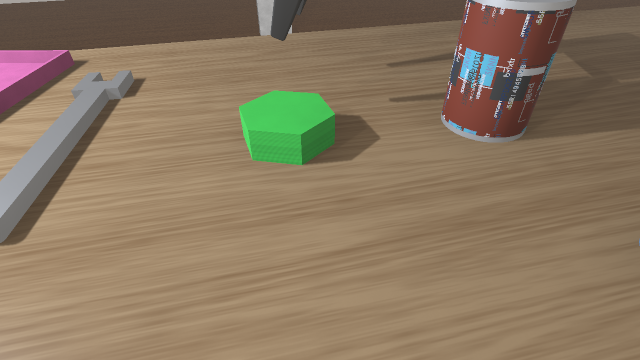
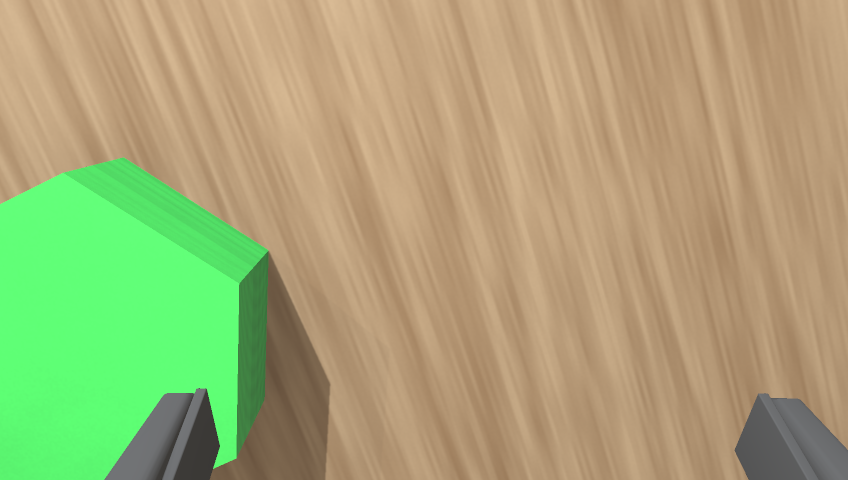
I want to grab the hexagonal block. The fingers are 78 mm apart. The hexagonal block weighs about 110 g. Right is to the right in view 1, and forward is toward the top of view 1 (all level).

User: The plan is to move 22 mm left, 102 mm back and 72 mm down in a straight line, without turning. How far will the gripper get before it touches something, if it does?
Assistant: About 78 mm
